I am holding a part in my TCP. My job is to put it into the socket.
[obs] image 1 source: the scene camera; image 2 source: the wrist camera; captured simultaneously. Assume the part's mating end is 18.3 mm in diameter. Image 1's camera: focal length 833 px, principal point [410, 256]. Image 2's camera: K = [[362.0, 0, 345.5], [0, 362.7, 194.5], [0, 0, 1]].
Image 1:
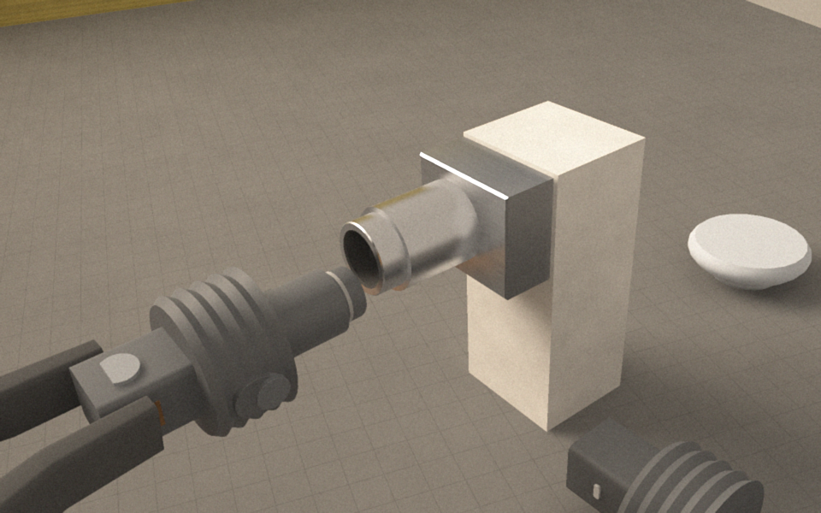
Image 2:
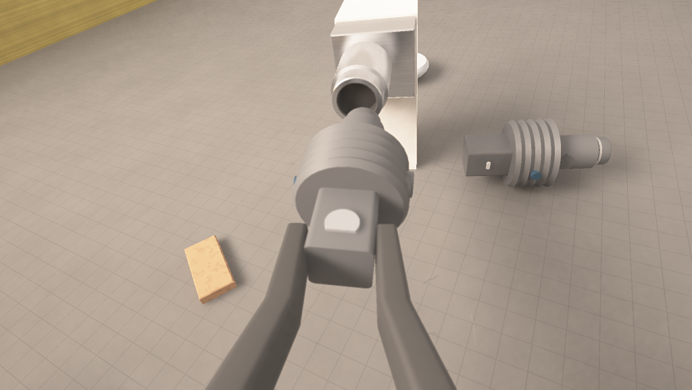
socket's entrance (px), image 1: [360, 259]
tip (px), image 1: [351, 290]
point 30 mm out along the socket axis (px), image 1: [282, 293]
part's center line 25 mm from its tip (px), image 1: [286, 321]
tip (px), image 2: [363, 122]
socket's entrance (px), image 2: [356, 102]
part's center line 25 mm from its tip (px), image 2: [358, 152]
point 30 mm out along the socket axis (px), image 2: [348, 135]
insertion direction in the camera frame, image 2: [0.15, -0.69, 0.71]
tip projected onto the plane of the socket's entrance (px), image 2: [364, 115]
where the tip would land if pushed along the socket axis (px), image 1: [368, 283]
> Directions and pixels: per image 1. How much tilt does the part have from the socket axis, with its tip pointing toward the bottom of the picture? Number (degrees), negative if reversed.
-1
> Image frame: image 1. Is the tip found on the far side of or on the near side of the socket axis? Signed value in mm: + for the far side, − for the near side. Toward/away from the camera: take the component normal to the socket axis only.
2.1
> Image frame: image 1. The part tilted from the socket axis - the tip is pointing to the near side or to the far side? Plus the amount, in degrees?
far side, 1°
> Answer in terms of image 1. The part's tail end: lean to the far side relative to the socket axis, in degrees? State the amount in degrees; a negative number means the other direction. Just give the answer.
-1
